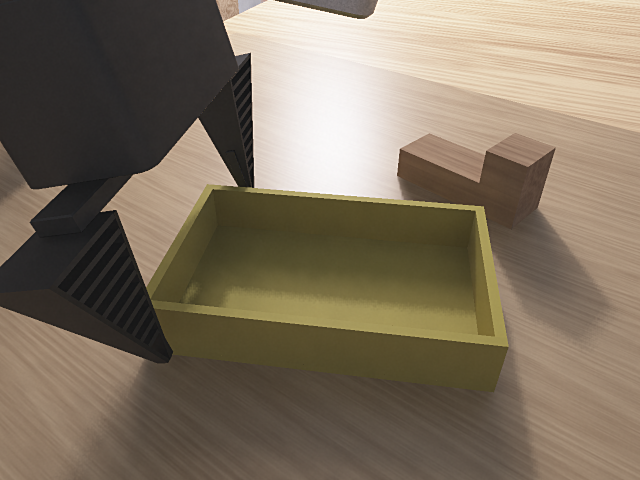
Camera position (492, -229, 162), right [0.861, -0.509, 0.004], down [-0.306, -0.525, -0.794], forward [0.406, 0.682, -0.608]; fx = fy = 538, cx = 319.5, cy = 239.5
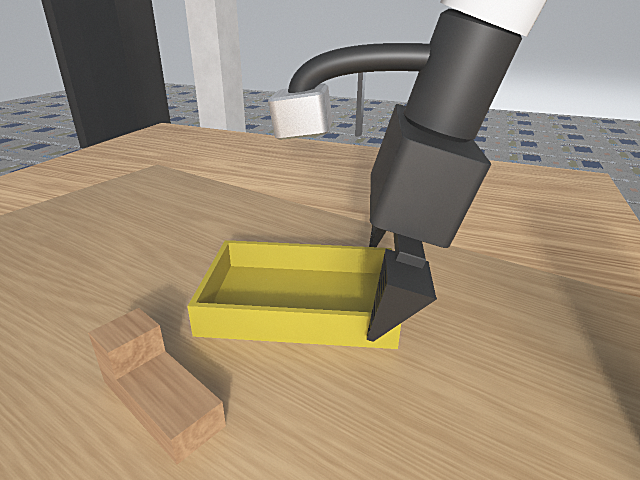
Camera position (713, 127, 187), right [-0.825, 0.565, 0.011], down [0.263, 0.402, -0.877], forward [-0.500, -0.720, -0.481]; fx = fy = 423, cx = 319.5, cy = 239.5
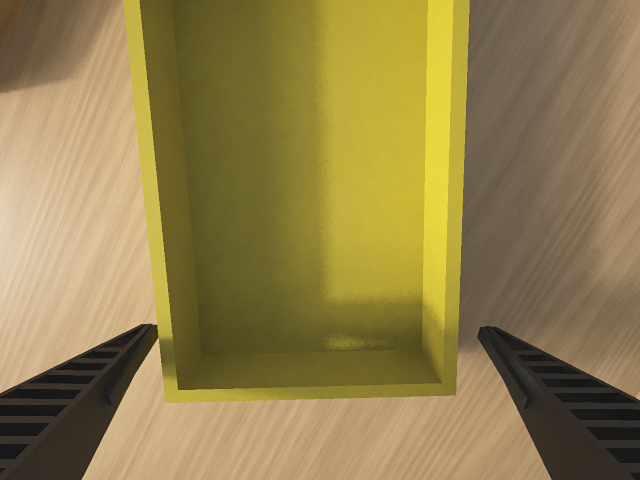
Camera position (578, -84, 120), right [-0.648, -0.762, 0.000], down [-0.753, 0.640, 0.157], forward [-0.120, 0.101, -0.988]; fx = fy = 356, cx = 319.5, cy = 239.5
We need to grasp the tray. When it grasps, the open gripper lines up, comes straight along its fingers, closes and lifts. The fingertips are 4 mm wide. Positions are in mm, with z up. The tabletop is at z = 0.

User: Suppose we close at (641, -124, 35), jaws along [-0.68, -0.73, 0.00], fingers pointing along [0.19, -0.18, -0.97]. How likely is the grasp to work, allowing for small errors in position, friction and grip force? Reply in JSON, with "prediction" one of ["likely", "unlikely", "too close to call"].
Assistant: {"prediction": "unlikely"}
